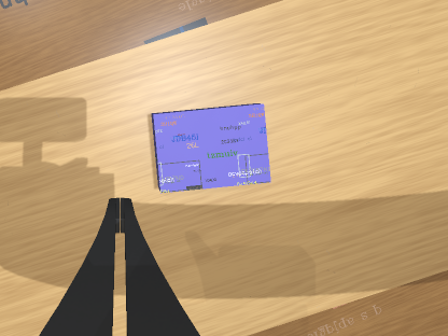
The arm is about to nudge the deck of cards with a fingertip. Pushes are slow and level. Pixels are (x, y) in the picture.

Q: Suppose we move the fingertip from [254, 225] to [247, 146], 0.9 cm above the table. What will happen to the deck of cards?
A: It slides, and turns counterclockwise by about 25° (seen from above).
